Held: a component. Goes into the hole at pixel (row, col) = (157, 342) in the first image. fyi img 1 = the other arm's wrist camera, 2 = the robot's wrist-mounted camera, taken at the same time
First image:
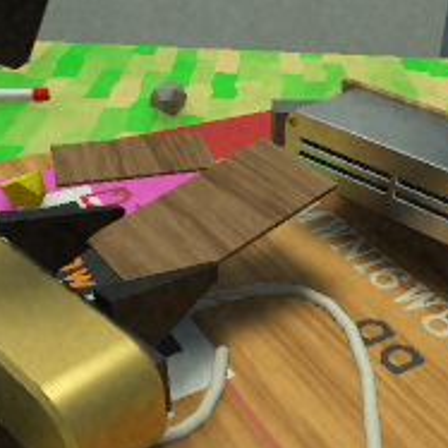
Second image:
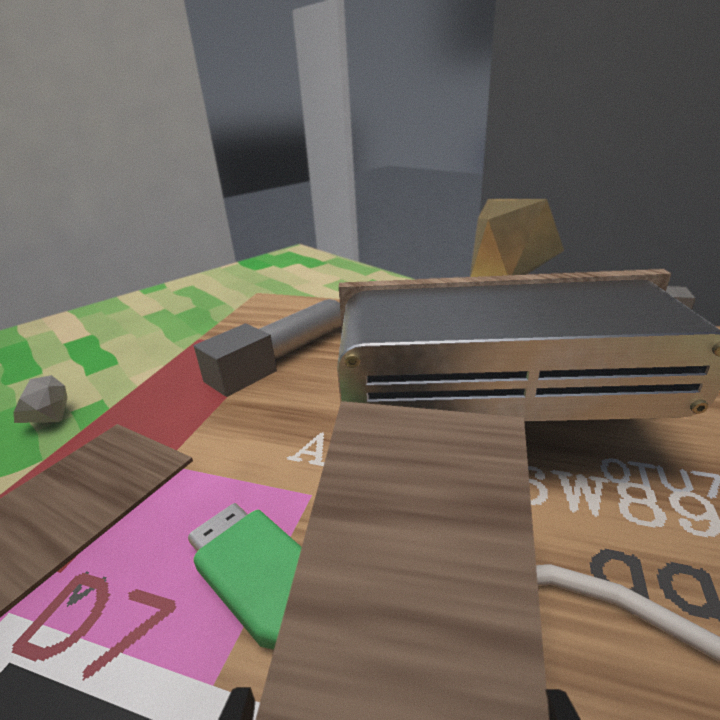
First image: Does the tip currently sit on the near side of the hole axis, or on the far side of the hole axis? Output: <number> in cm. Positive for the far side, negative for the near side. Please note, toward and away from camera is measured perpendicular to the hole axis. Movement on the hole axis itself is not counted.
0.5
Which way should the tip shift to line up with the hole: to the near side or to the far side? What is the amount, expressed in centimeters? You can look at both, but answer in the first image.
0.5 cm to the near side
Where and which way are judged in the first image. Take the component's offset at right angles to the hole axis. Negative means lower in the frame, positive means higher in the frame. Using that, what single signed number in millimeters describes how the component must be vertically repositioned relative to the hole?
-7 mm
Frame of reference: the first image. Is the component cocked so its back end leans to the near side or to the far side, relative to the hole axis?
far side
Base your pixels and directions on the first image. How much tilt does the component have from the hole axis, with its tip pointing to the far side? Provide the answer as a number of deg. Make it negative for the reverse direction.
-16.6
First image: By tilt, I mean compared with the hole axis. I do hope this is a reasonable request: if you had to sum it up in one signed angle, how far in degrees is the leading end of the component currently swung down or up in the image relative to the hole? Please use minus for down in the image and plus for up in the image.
+5.7°
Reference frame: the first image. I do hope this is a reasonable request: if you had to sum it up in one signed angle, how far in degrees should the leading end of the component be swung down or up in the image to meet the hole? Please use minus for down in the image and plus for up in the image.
-5.7°
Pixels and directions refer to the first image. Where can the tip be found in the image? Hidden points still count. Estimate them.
(298, 160)
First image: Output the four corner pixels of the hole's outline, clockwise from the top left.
(299, 137), (389, 174), (388, 180), (299, 142)
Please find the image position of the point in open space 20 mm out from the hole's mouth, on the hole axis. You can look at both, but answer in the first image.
(314, 171)
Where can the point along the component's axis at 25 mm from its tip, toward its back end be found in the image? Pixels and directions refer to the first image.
(254, 187)
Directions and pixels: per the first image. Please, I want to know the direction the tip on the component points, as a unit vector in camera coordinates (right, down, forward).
[0.76, -0.54, 0.37]
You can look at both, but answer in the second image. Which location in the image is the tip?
(429, 411)
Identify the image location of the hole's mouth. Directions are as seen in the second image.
(446, 378)
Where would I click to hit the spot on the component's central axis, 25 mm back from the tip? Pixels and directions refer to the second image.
(421, 487)
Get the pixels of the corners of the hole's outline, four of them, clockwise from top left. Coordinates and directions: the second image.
(367, 377), (527, 372), (526, 379), (367, 383)
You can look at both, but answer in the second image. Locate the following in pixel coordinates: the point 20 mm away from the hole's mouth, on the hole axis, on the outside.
(455, 414)
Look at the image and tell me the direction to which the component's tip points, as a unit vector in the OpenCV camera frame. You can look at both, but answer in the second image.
[0.18, -0.71, 0.68]
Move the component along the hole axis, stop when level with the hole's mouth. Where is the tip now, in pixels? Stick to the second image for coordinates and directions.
(422, 372)
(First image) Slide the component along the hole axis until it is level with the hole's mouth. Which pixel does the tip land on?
(329, 147)
